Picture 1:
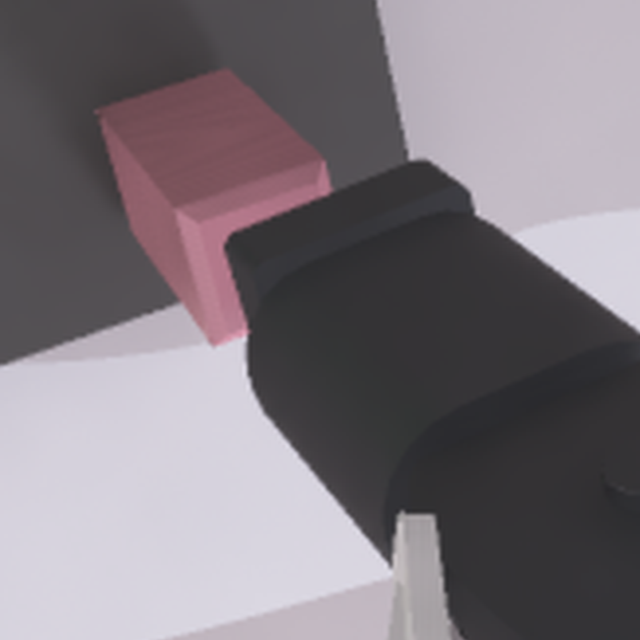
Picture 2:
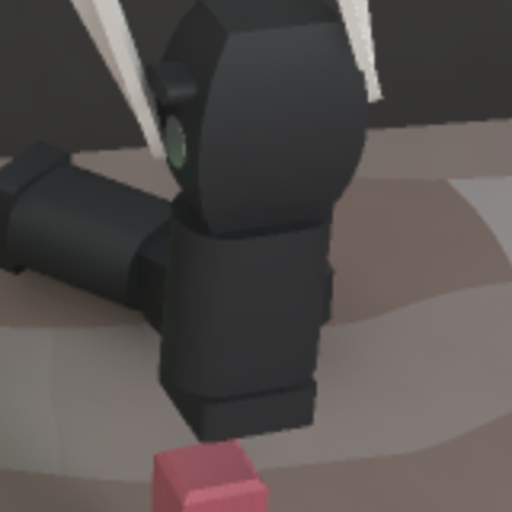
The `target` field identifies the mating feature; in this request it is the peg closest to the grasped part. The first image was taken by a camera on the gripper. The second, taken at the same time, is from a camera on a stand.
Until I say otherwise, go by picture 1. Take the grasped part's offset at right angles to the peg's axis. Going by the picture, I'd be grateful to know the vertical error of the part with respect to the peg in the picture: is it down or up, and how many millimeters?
Up, 1 mm

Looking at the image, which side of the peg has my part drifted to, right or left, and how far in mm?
Right, 5 mm

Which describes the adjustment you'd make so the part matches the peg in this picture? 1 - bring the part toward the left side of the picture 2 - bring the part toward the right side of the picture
1

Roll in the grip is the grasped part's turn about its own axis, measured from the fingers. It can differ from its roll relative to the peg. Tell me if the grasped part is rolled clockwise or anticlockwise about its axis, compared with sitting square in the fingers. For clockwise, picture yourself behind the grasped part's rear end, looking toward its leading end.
anticlockwise

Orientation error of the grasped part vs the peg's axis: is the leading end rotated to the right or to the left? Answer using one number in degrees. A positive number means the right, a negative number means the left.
-2

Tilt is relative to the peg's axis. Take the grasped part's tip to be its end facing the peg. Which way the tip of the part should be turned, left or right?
It should be turned to the right.

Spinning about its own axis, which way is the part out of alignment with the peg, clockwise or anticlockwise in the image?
It's out anticlockwise.

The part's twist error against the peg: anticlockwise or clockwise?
The twist error is anticlockwise.

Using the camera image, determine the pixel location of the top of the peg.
x=272, y=259

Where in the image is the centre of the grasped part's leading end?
x=353, y=293

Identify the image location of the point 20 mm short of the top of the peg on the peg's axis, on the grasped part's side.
x=324, y=319

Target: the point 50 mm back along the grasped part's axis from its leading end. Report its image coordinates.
x=549, y=478

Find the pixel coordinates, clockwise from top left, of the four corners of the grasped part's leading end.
x=219, y=236, x=430, y=152, x=475, y=346, x=279, y=431

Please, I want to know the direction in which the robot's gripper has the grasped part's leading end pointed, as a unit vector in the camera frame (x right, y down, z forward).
[-0.42, -0.39, 0.82]

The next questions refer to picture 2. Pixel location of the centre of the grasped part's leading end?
x=235, y=401

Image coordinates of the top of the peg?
x=210, y=464

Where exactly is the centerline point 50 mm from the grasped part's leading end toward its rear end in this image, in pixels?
x=252, y=204

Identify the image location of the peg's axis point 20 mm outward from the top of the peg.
x=213, y=390

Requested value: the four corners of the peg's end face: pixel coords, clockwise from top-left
x=164, y=450, x=232, y=438, x=257, y=478, x=189, y=491

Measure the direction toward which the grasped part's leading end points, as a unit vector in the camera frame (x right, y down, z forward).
[-0.10, 0.78, 0.62]

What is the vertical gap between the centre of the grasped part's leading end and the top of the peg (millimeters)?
16 mm

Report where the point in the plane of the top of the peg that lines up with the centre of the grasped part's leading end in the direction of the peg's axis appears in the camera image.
x=232, y=460

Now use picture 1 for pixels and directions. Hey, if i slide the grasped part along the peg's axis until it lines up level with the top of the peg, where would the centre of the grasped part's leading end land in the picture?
x=310, y=247
